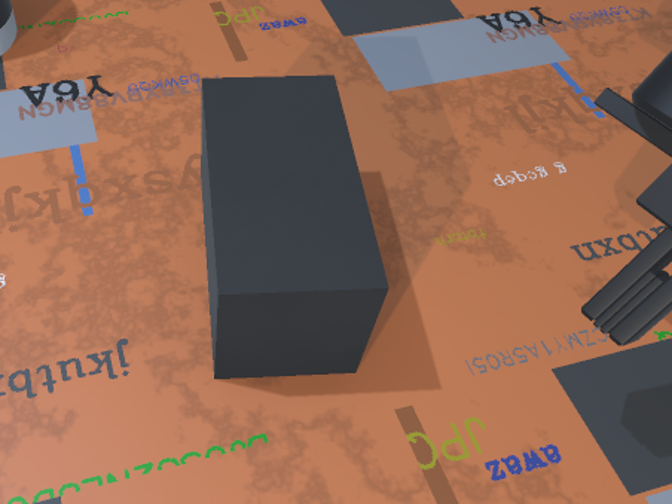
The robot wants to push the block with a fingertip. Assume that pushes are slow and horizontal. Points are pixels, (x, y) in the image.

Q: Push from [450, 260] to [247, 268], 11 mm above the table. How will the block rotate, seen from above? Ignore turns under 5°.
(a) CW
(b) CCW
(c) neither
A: a
